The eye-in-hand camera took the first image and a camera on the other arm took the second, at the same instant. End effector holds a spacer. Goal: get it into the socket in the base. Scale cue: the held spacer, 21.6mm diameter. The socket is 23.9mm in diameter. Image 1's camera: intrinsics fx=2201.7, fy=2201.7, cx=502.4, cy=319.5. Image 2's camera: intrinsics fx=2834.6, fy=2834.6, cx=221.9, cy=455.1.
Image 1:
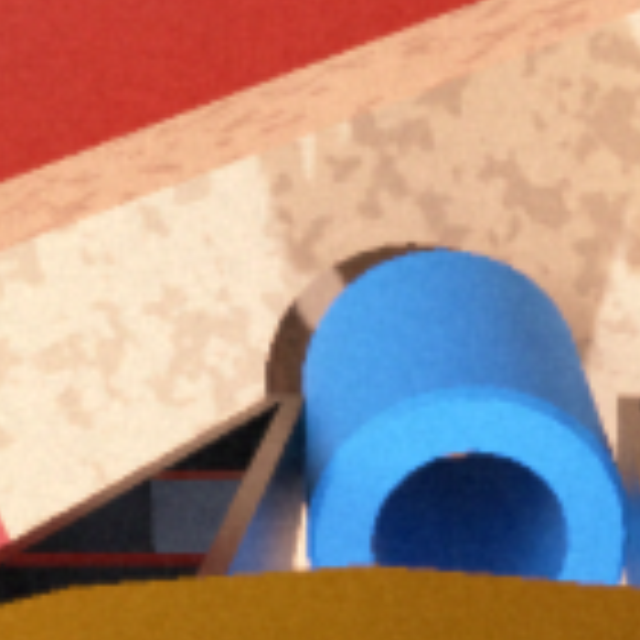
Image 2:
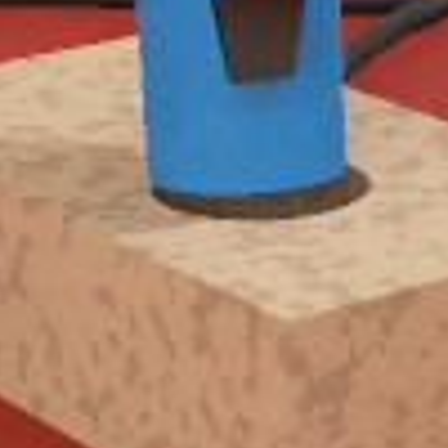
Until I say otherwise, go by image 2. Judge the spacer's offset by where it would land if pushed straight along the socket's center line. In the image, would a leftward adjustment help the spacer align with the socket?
No
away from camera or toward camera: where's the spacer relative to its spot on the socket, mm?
away from camera, 2 mm
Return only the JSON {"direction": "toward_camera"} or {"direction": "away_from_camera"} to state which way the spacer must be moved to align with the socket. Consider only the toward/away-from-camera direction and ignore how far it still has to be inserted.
{"direction": "toward_camera"}
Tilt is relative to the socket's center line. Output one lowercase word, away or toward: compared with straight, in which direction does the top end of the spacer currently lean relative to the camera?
away
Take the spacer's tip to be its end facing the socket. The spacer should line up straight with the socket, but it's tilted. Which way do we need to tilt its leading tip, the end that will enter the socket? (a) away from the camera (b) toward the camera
a
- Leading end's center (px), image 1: (442, 381)
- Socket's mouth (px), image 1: (415, 386)
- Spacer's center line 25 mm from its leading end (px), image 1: (465, 514)
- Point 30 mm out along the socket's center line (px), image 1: (398, 555)
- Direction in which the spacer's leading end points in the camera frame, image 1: [-0.09, -0.33, 0.94]
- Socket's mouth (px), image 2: (260, 185)
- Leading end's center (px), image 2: (247, 171)
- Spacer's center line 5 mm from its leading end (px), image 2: (244, 125)
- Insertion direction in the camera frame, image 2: [0.03, 0.92, 0.39]
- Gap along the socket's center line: 1 mm
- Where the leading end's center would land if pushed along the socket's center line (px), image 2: (247, 181)
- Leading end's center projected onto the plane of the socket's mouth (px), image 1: (442, 376)
